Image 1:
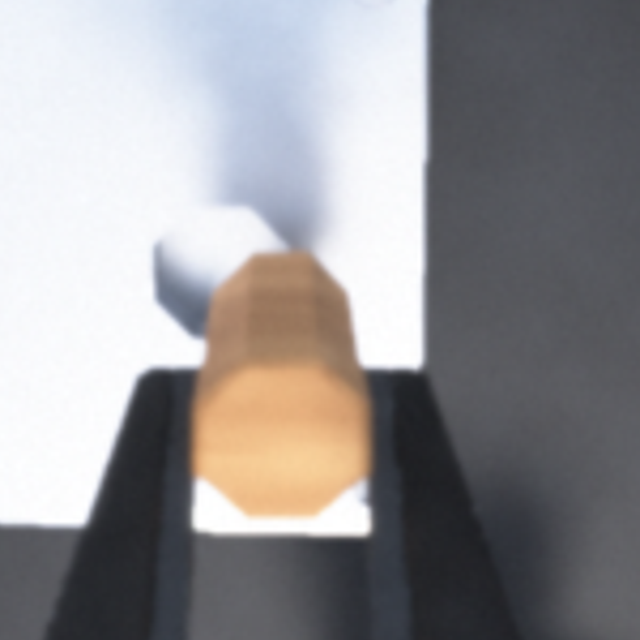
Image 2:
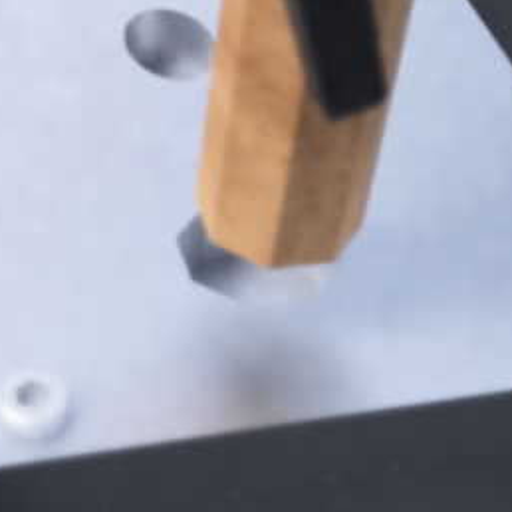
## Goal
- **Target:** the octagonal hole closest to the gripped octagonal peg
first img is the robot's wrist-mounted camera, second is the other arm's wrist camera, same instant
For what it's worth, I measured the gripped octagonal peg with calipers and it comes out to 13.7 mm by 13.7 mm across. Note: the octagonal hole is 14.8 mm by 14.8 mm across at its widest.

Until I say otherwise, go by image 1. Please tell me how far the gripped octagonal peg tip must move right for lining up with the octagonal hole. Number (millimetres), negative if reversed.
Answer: -7.2
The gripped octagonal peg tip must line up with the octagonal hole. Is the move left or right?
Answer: left
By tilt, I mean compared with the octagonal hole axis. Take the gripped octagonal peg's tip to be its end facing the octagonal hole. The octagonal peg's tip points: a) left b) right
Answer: a
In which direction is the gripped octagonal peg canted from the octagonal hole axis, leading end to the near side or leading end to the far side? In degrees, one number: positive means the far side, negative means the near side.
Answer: 1
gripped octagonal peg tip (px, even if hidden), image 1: [281, 316]
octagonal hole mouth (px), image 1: [220, 275]
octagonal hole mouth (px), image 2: [258, 249]
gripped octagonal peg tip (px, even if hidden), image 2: [277, 216]
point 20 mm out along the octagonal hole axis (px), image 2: [282, 77]
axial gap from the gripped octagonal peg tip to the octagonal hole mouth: 10.2 mm
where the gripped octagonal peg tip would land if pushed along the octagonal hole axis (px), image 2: [265, 302]
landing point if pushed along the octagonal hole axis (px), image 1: [286, 288]
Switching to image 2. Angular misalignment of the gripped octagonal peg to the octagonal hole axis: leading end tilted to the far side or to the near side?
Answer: far side
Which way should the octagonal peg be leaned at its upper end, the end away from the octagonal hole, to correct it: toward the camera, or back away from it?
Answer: Back away from it
